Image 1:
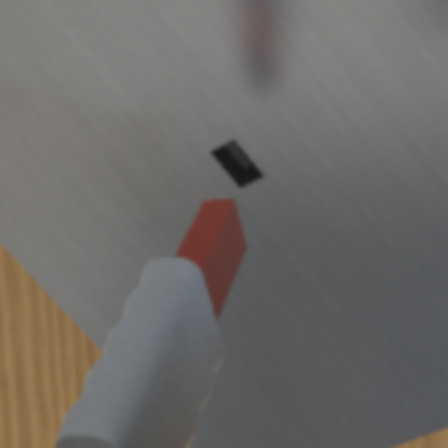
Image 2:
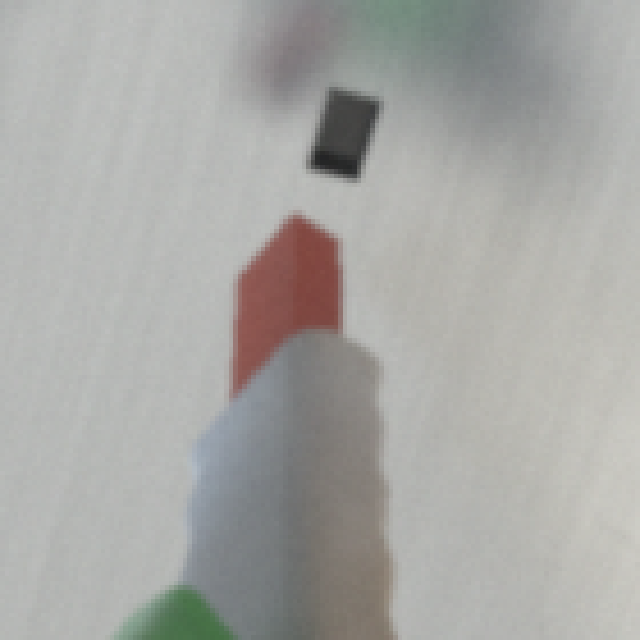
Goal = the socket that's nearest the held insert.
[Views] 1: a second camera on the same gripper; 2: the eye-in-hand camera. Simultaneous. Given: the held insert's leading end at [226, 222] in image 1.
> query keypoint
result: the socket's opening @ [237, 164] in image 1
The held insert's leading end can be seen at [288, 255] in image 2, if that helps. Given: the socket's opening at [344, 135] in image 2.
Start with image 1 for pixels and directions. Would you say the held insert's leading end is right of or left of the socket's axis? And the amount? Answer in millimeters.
right, 0.3 mm

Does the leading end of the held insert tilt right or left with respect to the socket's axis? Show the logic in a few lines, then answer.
Leading end at [226, 222]
30 mm back along its center line: [152, 383]
If it were straight, that would be at [184, 406]
The difference has a component of 36.1 px left
At about 9.08 px/mm, that's 36.1 / 9.08 = 4.0 mm
Its tail end leans asin(4.0 / 30) = 8° that way, so its leading end points right
So: right

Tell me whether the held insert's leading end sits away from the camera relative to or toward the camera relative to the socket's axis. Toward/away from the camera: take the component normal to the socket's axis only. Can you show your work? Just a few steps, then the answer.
Image 1: leading end at [226, 222], socket at [237, 164]
Image 2: leading end at [288, 255], socket at [344, 135]
Let g be the gap along the axis, d the offset away from image 1's camera, and s the offset to the right in image 1
s ≈ 0.3 mm
In image 1 it looks 7.8 mm out along the axis: 0.63 g + 0.78 d = 7.8
In image 2 it looks 9.2 mm out along the axis: 0.4 g - 0.41 d - 0.82 s = 9.2
Solving: g = 18.5 mm, d = -5.0 mm
So: toward

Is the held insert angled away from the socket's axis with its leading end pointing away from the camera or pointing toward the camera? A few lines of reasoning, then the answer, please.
If it were straight, the held insert would be seen about 42° from end-on
It's seen about 39° from end-on
Its tail end leans 42 - 39 = 3° toward the camera, so its leading end points away from the camera
So: away

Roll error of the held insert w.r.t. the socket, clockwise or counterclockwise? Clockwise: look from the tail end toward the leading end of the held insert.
clockwise
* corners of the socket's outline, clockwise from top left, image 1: [210, 152], [234, 139], [264, 176], [240, 188]
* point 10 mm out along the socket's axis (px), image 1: [227, 207]
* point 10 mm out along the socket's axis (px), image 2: [345, 183]
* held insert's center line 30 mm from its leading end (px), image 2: [283, 542]
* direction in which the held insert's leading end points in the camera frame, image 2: [-0.01, -0.41, 0.91]
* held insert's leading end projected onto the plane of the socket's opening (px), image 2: [292, 157]
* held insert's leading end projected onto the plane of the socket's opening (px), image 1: [245, 139]
